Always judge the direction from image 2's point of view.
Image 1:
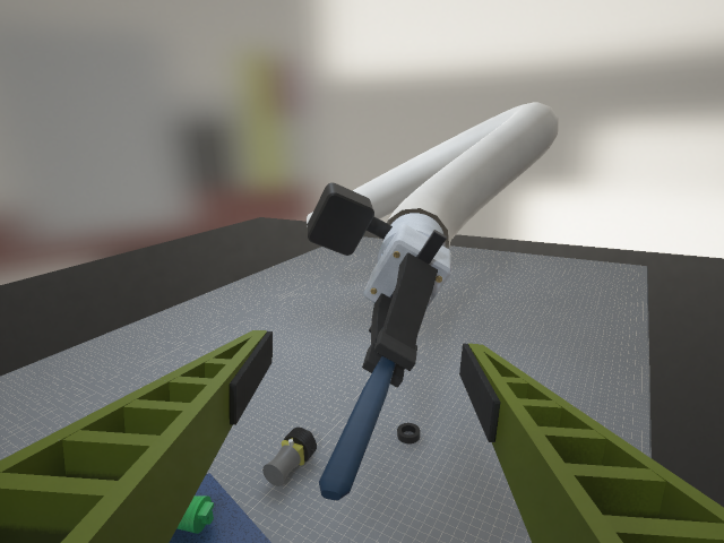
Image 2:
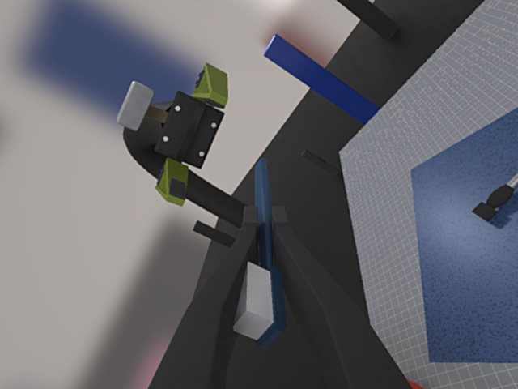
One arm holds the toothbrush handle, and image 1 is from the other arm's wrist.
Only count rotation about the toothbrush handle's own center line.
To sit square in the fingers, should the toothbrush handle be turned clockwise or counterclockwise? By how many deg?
counterclockwise, 31.8°

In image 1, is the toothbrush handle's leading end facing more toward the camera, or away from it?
toward
